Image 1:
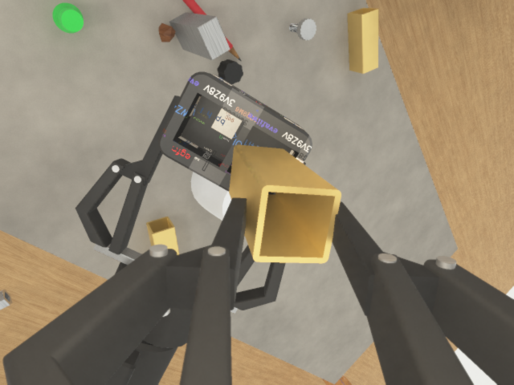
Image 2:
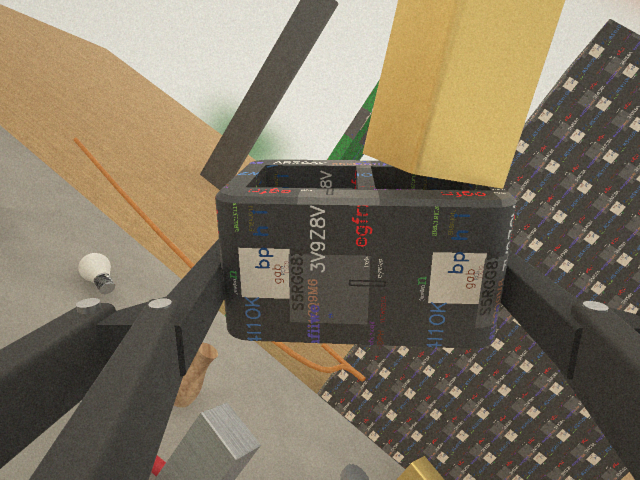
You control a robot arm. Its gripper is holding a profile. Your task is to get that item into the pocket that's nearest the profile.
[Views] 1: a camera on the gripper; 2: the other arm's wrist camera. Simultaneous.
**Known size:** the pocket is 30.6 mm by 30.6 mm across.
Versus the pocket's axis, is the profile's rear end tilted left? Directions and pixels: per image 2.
No
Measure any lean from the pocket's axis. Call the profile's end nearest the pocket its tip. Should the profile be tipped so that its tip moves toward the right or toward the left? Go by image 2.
Its tip should move toward the right.
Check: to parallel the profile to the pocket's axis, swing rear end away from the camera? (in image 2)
No
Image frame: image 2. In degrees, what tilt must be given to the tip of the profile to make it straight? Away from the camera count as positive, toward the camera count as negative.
+6°
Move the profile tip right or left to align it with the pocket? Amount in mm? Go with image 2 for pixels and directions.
Left, 1.1 mm
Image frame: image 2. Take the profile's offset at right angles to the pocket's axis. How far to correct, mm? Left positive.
1.1 mm
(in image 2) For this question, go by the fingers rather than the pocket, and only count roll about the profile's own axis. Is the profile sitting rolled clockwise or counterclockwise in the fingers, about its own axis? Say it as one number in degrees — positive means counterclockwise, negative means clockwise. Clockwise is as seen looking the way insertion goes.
-5
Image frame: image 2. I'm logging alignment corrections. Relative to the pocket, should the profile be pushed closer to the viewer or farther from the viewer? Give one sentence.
It should be pushed farther from the viewer.
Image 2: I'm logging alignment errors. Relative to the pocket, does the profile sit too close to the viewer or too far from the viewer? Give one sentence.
It sits too close to the viewer.
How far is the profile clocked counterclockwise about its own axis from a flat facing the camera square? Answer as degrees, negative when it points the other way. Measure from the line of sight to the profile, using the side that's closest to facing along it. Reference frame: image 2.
35
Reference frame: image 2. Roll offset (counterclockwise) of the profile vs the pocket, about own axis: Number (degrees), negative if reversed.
23
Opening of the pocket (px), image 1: (262, 162)
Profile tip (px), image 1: (257, 172)
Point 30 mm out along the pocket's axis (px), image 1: (262, 174)
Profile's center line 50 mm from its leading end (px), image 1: (278, 201)
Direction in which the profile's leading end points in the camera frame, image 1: [-0.19, -0.31, 0.93]
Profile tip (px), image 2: (429, 169)
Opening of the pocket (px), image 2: (424, 177)
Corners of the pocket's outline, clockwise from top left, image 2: (370, 166), (464, 167), (492, 190), (375, 189)
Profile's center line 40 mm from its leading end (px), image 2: (471, 16)
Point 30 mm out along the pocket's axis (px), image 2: (433, 69)
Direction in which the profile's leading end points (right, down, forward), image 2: [-0.20, 0.94, 0.29]
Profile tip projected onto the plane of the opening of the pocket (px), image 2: (428, 181)
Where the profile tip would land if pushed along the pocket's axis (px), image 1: (257, 171)
